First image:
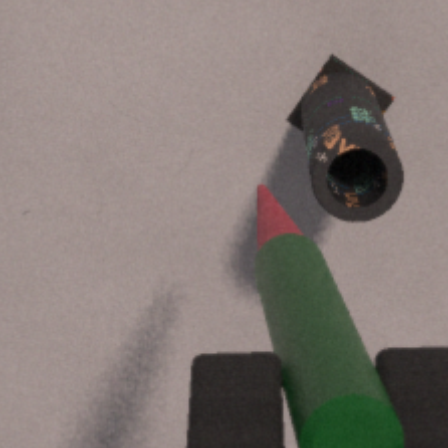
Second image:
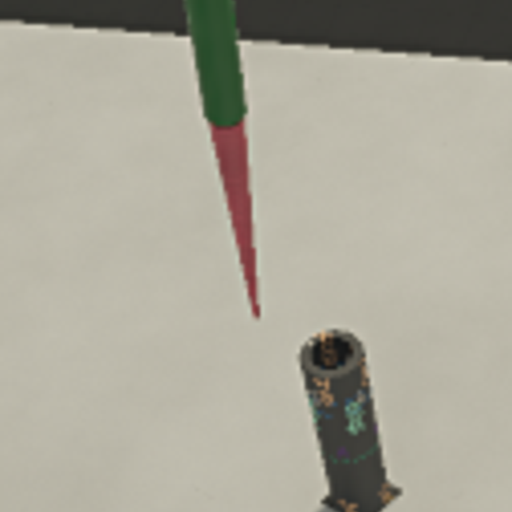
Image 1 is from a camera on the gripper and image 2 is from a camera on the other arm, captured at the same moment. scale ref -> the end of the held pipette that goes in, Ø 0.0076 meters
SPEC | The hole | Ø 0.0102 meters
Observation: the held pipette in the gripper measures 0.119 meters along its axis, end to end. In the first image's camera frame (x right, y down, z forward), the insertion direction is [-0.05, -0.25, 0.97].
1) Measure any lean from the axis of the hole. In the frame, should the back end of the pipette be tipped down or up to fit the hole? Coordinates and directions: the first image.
down
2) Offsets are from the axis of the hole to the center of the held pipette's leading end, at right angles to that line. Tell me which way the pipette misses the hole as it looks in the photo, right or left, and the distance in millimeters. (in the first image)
Left, 16 millimeters
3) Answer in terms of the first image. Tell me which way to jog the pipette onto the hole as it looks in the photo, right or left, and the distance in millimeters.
Right, 16 millimeters
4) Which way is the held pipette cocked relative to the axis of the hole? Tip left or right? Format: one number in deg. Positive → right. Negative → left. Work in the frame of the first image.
-3
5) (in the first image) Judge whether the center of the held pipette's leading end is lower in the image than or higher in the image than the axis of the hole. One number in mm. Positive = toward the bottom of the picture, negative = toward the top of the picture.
-1
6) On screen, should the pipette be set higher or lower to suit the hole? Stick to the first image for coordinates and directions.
lower
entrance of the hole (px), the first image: [357, 178]
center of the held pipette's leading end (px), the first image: [261, 188]
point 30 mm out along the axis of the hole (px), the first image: [370, 228]
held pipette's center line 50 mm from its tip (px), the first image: [286, 260]
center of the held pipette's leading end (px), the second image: [256, 316]
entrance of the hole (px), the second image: [331, 353]
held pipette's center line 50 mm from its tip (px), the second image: [228, 129]
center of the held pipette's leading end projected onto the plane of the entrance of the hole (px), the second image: [265, 350]
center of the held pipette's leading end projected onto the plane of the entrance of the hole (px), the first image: [261, 171]
